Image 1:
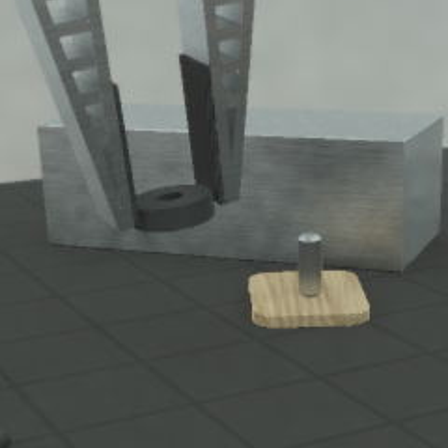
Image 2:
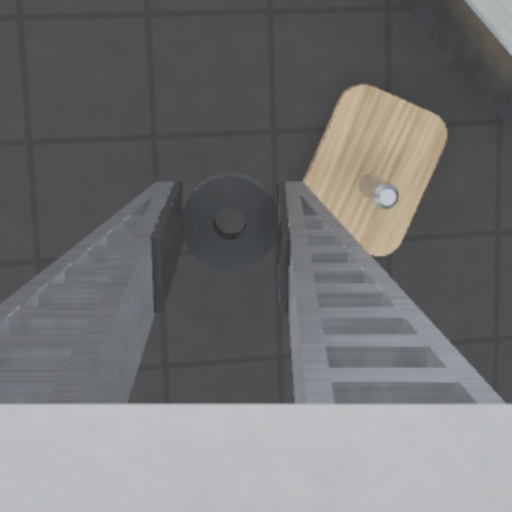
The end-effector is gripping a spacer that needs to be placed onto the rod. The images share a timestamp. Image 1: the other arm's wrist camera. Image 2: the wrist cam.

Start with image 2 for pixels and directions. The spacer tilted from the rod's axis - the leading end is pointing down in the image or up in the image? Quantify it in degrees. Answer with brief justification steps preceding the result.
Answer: Leading end at (230, 218)
10 mm back along its center line: (228, 227)
If it were straight, that would be at (234, 227)
The difference has a component of 0.0 px up in the image
At about 4.11 px/mm, that's 0.0 / 4.11 = 0.0 mm
Its tail end leans asin(0.0 / 10) = 0° that way
=> 0°
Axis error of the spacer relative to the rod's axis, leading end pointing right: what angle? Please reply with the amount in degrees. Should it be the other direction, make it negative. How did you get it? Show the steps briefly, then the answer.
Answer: Leading end at (230, 218)
10 mm back along its center line: (228, 227)
If it were straight, that would be at (234, 227)
The difference has a component of 5.3 px left
At about 4.2 px/mm, that's 5.3 / 4.2 = 1.3 mm
Its tail end leans asin(1.3 / 10) = 7° that way, so its leading end points right
=> +7
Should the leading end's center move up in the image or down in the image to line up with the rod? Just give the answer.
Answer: up
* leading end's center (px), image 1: (173, 219)
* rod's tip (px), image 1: (309, 234)
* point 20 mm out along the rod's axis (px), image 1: (308, 167)
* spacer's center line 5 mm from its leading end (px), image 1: (170, 201)
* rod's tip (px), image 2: (387, 197)
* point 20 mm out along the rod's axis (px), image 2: (411, 213)
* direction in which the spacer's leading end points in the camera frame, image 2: [0.00, -0.13, 0.99]
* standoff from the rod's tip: 10.3 mm
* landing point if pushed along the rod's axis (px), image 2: (227, 209)
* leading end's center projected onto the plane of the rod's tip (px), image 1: (175, 255)
